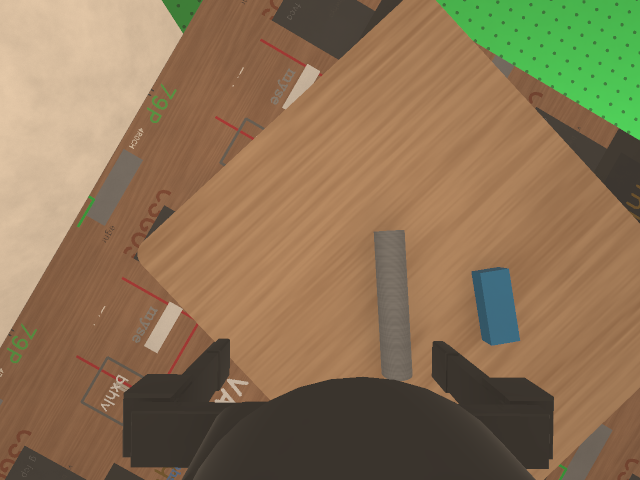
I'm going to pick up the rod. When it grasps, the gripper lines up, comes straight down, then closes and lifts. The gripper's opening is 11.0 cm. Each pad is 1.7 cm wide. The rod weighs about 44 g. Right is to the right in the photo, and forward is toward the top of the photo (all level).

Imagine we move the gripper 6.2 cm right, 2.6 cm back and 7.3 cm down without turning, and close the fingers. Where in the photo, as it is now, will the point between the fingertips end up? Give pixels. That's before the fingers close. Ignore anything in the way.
[402, 351]

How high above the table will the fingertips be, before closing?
0.6 cm

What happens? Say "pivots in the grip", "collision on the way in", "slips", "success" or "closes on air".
success

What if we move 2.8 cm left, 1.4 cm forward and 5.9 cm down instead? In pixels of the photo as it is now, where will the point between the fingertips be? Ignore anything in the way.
[289, 306]

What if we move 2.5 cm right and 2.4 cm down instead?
[368, 341]
